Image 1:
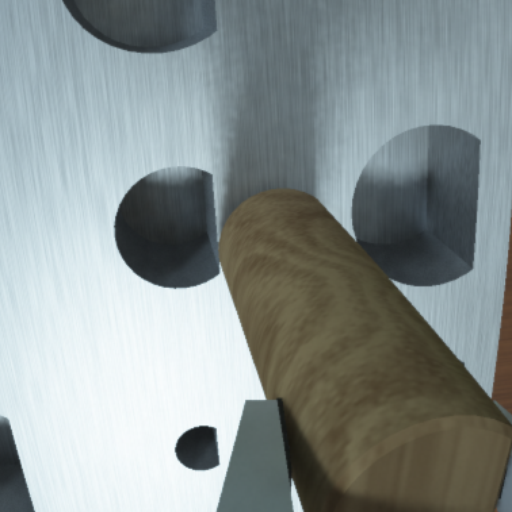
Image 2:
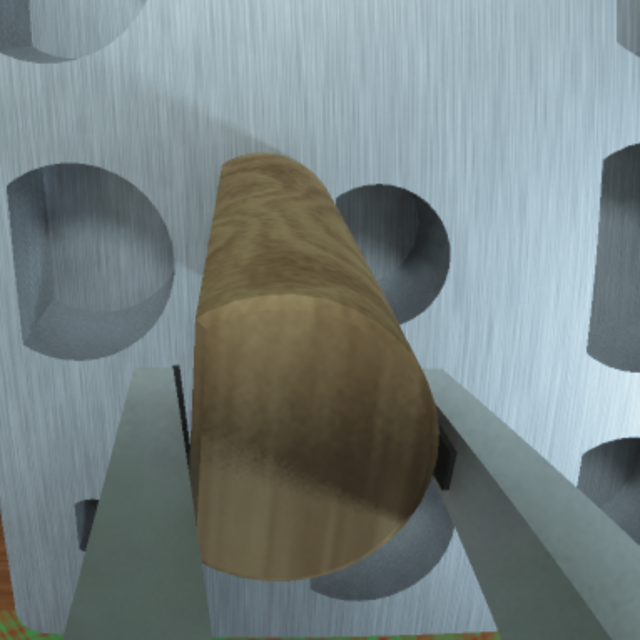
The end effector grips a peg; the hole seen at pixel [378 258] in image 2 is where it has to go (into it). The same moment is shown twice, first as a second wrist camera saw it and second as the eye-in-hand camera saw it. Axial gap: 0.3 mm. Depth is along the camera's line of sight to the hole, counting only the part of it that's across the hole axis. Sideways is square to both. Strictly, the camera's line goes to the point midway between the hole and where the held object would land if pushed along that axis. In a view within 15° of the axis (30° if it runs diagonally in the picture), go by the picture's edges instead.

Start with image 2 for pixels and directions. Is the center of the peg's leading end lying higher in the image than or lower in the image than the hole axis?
Higher
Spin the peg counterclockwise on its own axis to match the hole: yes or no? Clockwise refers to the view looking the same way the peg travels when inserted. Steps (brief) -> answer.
Across its tip, its midline runs from (209, 223) to (315, 228)
Matched to the hole, that would run from (209, 227) to (315, 225)
So it's rolled about 4° clockwise
=> Yes
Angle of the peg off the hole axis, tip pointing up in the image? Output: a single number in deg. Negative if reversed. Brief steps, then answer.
Tip at (262, 225)
50 mm back along its center line: (267, 283)
If it were straight, that would be at (269, 284)
The difference has a component of 1.0 px up in the image
At about 5.41 px/mm, that's 1.0 / 5.41 = 0.2 mm
Its back end leans asin(0.2 / 50) = 0° that way
=> 0
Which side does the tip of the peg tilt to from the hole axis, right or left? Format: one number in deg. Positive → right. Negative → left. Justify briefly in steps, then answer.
Tip at (262, 225)
50 mm back along its center line: (267, 283)
If it were straight, that would be at (269, 284)
The difference has a component of 1.6 px left
At about 5.6 px/mm, that's 1.6 / 5.6 = 0.3 mm
Its back end leans asin(0.3 / 50) = 0° that way
=> 0
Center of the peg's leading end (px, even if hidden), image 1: (279, 246)
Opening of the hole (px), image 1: (179, 229)
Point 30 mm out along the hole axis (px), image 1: (186, 266)
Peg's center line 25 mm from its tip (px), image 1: (298, 279)
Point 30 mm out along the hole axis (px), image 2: (399, 294)
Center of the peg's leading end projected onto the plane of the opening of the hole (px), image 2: (262, 225)
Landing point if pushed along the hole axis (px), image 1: (279, 246)
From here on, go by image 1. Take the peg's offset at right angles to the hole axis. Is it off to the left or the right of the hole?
right
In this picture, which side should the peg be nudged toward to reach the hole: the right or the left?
It should be nudged toward the left.
